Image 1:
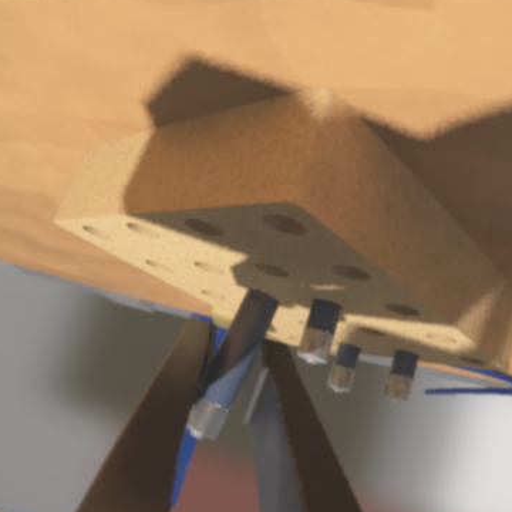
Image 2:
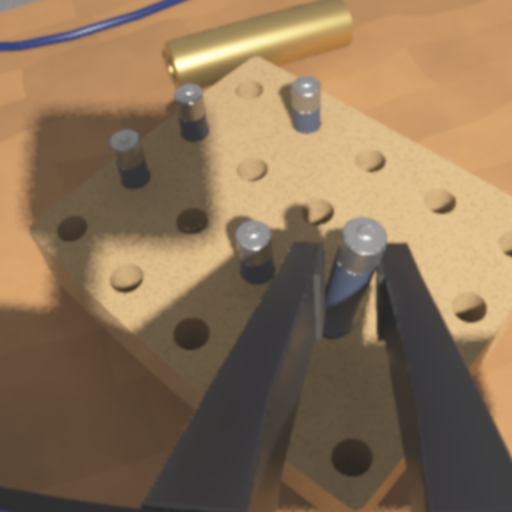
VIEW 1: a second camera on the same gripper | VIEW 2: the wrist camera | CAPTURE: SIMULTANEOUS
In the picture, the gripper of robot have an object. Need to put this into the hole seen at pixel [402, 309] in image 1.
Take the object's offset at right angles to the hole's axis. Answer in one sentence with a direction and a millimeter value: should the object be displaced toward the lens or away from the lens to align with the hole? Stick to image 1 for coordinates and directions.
It should be displaced 9.3 mm away from the lens.
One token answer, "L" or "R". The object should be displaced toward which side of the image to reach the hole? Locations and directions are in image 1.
R
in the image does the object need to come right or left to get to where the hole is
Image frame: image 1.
right
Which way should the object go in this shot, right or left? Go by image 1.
It should go right.
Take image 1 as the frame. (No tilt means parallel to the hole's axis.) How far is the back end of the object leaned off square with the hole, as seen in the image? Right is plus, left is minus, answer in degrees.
-8°
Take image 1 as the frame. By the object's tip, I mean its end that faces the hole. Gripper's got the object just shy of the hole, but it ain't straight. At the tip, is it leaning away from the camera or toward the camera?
Away
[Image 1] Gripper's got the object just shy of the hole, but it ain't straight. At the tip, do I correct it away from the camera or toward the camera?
Toward
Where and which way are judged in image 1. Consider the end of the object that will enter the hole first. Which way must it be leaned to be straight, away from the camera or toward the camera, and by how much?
Toward the camera, 3°
